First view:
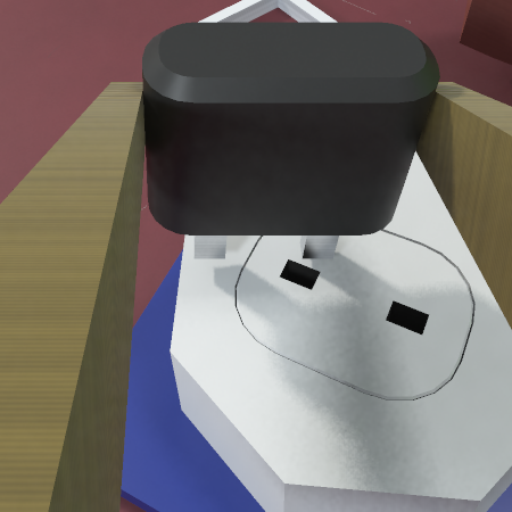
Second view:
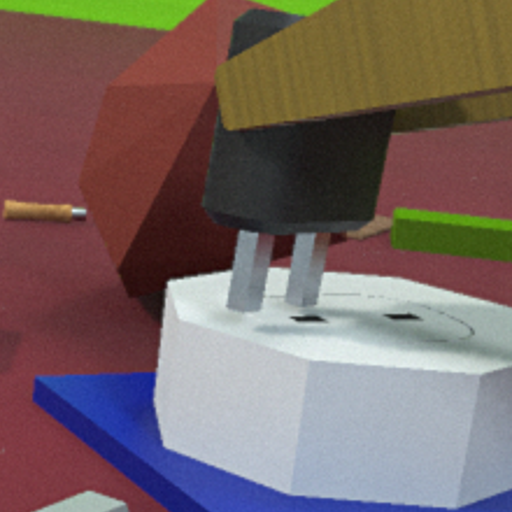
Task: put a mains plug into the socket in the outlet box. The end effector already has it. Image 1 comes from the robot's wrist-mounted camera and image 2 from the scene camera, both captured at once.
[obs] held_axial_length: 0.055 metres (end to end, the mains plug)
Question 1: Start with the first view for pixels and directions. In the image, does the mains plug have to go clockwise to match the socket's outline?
Yes.
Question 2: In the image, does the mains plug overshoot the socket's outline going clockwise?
No.
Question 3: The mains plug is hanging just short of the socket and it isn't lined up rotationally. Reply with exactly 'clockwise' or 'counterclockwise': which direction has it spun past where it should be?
counterclockwise
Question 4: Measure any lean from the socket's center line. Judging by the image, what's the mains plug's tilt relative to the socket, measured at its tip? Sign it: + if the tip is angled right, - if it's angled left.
-5.1°
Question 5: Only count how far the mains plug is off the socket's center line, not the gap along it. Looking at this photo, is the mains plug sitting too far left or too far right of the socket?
It's sitting too far left.
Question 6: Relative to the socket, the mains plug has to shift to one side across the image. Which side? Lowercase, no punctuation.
right
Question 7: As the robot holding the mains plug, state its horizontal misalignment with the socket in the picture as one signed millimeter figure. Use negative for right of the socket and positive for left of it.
+18 mm
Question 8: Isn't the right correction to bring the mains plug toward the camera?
Yes
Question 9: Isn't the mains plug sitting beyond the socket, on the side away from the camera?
Yes
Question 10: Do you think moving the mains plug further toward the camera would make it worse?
No
